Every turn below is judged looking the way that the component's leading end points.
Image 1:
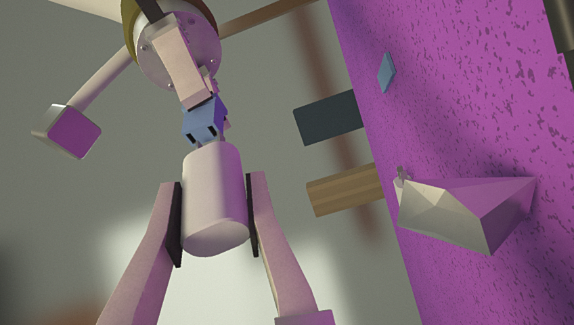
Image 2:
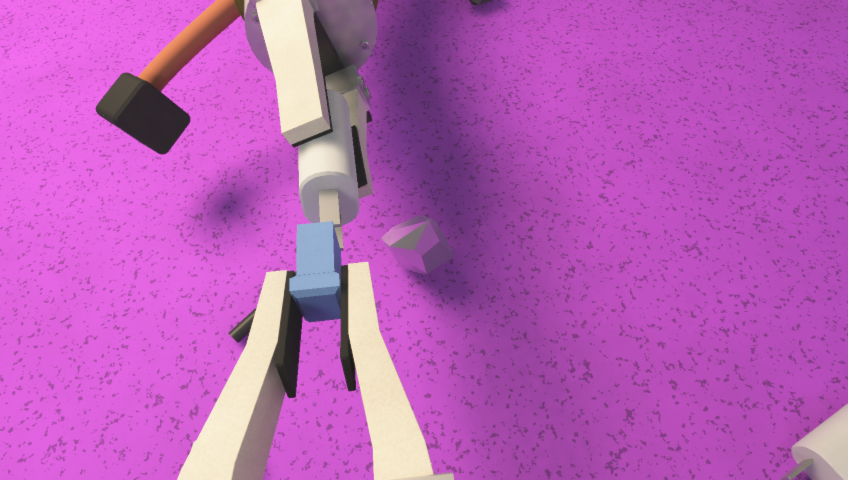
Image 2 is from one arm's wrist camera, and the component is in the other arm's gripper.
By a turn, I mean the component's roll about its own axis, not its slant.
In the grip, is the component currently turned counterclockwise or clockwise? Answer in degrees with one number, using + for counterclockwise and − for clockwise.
20.6
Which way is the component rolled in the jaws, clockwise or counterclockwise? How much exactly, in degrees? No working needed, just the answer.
20.6 degrees counterclockwise
